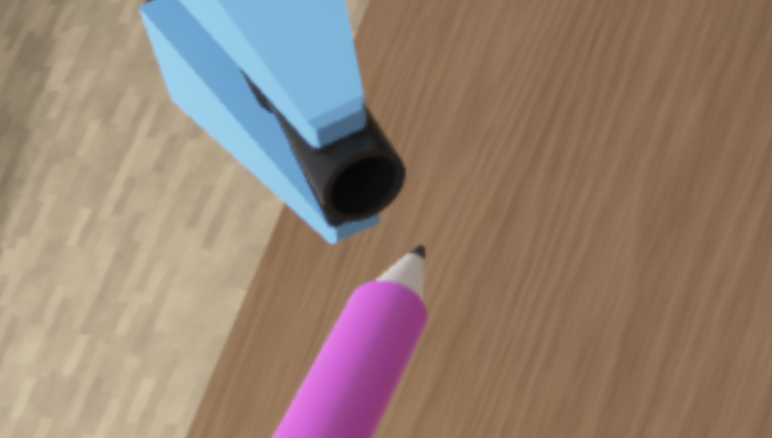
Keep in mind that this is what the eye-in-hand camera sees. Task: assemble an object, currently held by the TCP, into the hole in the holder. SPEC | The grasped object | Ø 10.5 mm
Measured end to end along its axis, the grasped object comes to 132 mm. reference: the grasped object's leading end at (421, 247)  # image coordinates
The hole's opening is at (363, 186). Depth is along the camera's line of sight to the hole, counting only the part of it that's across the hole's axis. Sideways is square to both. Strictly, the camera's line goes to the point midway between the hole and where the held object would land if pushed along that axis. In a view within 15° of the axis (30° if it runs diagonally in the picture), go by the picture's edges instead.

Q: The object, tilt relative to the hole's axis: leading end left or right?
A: Right

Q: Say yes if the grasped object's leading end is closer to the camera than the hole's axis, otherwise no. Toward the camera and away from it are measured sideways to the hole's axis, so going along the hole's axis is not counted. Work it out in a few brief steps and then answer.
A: Leading end at (421, 247), hole at (363, 186)
Gap along the axis ≈ 23.7 mm
Pushed straight in, it lands at (364, 155)
Its miss has a component of 26.0 px closer to the camera
Scale that way ≈ 4.74 px/mm
Offset = 26.0 / 4.74 = 5.5 mm
Answer: Yes

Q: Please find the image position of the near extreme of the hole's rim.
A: (350, 164)

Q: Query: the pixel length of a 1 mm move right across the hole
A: 6.8

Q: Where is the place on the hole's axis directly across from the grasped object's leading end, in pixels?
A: (418, 279)
